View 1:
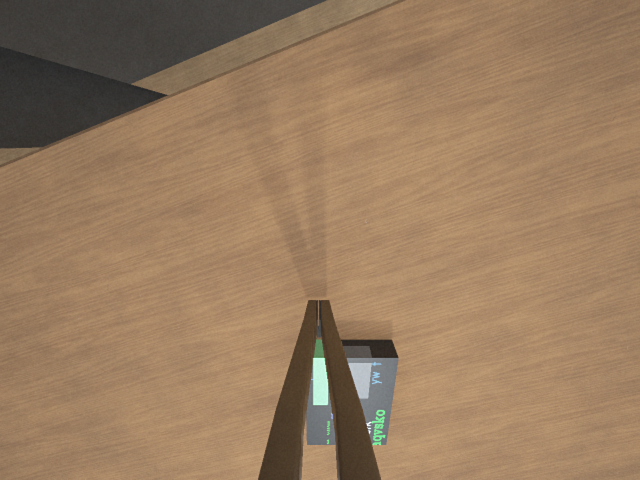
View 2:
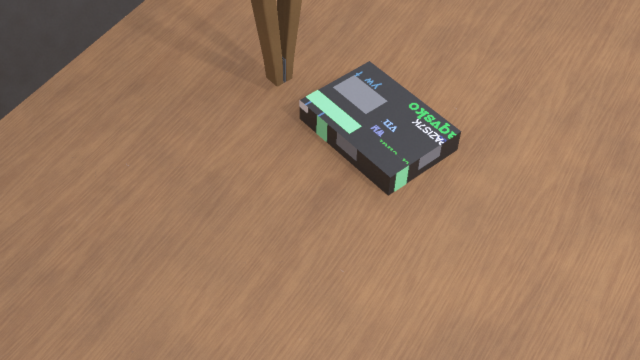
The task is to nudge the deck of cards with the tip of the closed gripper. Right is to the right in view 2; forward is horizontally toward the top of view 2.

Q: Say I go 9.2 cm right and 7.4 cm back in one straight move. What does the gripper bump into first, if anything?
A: The deck of cards
